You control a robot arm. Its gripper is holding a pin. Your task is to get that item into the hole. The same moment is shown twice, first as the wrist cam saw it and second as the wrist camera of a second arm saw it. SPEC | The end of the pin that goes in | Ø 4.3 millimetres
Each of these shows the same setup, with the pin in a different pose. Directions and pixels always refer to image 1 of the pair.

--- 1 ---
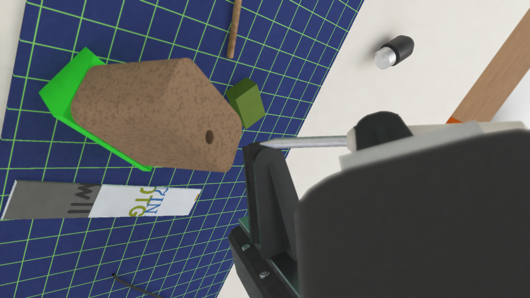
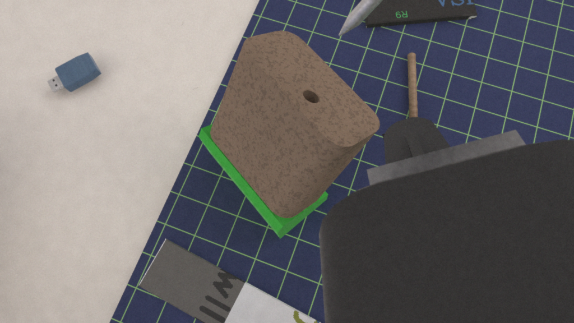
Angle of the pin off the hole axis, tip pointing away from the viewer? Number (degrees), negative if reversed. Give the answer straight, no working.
-12
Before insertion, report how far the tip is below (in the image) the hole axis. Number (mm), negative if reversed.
2

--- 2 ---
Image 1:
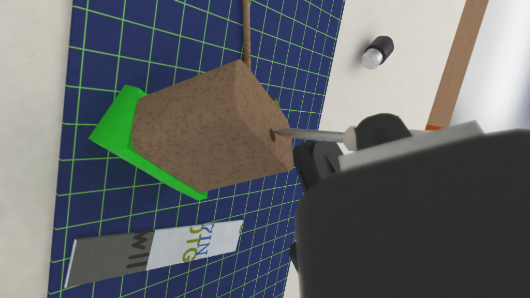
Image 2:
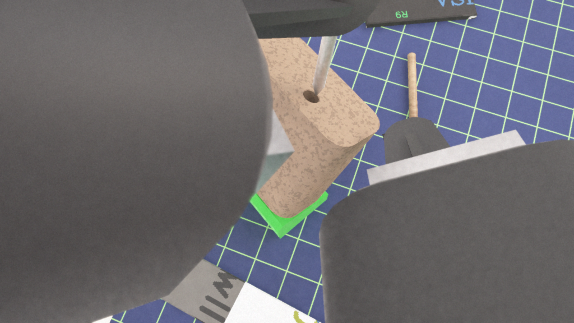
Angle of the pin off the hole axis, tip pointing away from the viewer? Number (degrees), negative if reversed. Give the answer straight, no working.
16
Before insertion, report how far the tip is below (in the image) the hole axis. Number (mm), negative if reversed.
-1

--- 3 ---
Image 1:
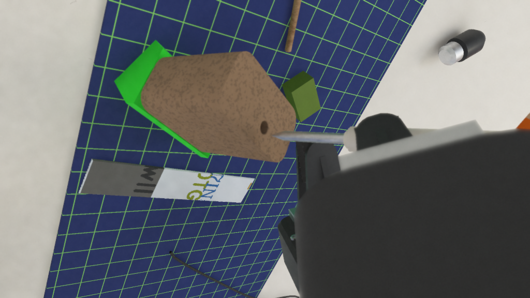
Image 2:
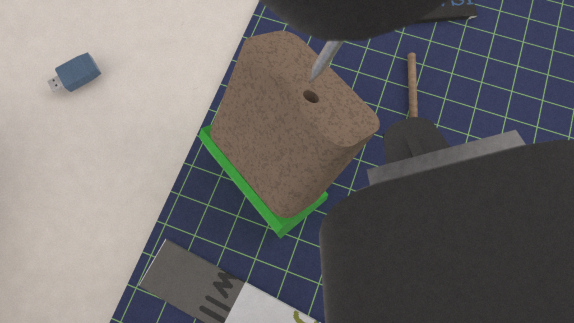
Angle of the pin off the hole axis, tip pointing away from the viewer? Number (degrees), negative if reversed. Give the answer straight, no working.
-2
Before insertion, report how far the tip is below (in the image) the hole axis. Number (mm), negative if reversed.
3

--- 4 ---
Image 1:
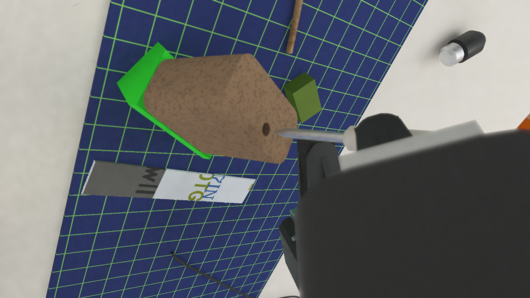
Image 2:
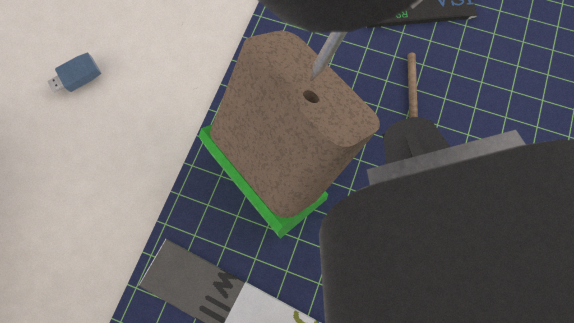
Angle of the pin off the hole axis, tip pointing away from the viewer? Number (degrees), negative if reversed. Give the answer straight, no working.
0
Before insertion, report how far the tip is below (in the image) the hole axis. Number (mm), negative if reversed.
1

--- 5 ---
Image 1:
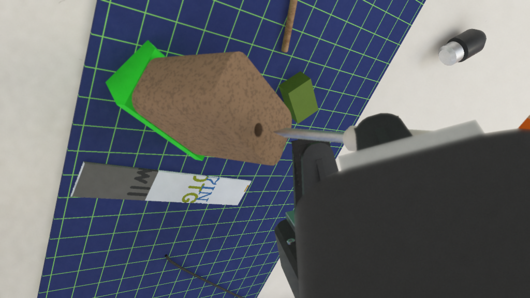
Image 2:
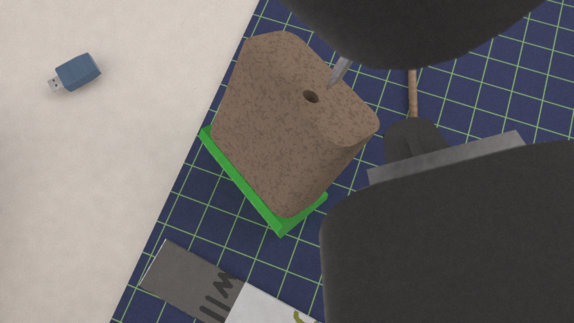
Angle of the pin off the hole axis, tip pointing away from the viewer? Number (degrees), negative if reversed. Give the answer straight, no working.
0
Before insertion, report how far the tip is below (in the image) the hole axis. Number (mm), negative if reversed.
0

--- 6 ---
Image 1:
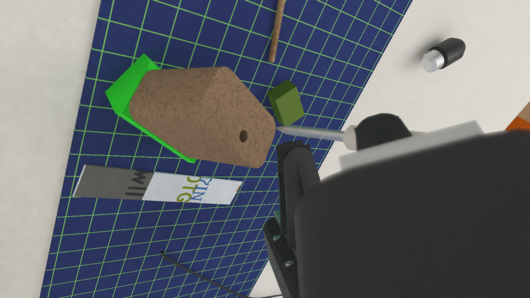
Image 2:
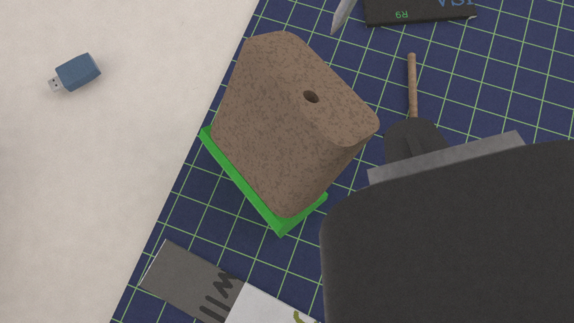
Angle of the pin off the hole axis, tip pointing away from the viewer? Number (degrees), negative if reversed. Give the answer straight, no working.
2
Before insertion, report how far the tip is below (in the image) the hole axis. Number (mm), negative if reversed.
-5
